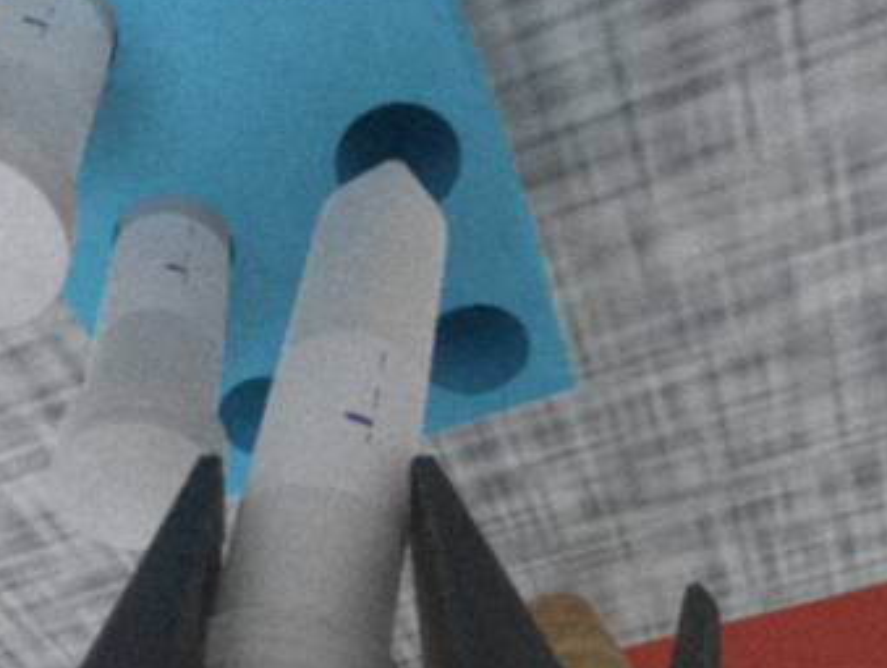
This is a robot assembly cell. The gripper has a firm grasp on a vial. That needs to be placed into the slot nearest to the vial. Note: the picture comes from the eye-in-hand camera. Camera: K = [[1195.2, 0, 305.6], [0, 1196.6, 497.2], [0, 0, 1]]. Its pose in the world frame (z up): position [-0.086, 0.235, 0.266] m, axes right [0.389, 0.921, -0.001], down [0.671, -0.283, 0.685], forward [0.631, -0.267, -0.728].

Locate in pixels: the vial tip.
(393, 174)
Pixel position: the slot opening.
(398, 162)
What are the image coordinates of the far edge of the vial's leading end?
(395, 187)
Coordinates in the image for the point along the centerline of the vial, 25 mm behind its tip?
(377, 256)
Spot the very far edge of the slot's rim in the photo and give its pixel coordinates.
(404, 218)
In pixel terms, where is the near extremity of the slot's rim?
(391, 102)
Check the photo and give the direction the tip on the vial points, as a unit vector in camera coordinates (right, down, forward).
[0.16, -0.70, 0.69]
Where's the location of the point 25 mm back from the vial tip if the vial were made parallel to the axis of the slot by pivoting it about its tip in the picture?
(402, 252)
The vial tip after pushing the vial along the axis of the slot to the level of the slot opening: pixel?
(392, 163)
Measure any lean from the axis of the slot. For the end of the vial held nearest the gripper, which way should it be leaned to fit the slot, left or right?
right
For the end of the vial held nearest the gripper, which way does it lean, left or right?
left
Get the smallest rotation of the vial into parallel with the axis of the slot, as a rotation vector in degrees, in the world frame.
[-9, 2, 0]
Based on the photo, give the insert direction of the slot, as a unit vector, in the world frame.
[0.00, 0.00, -1.00]
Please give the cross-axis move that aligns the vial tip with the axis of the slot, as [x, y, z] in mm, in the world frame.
[0.3, 0.9, 0.0]
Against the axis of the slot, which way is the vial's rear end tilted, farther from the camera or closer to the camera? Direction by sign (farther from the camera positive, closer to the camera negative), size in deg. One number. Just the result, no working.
1
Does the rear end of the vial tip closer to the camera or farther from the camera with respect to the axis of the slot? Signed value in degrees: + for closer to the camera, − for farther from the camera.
-1
